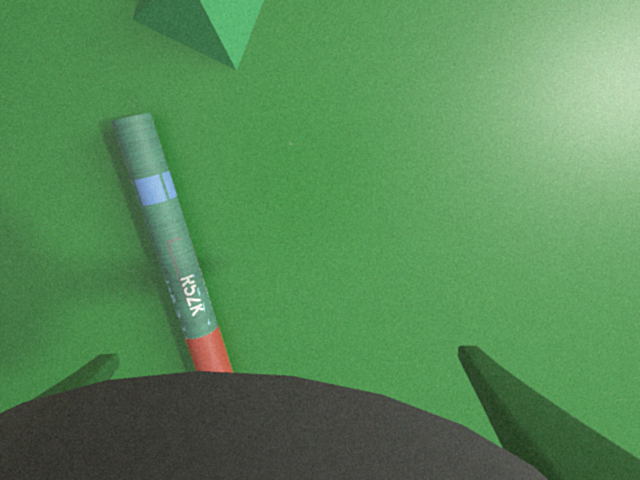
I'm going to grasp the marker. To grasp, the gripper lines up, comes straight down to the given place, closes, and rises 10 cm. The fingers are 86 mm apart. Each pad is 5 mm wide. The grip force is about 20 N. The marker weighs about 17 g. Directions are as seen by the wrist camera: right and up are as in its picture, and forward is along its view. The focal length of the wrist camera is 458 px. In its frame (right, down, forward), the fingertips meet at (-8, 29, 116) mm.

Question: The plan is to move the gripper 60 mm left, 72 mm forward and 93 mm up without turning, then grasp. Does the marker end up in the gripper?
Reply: No.

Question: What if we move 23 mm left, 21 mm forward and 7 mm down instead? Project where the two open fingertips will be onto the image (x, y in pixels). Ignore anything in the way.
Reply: (73, 366) and (360, 359)

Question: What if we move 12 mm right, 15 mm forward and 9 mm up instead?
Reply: (183, 316) and (484, 309)

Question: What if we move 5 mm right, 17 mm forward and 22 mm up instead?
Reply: (161, 270) and (456, 263)

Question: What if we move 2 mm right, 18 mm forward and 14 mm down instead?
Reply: (151, 391) and (444, 385)

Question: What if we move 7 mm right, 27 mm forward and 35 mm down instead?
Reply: (180, 449) and (454, 443)

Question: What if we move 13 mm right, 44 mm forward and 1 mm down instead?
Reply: (211, 329) and (457, 323)

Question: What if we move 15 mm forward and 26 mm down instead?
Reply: (142, 435) and (441, 429)
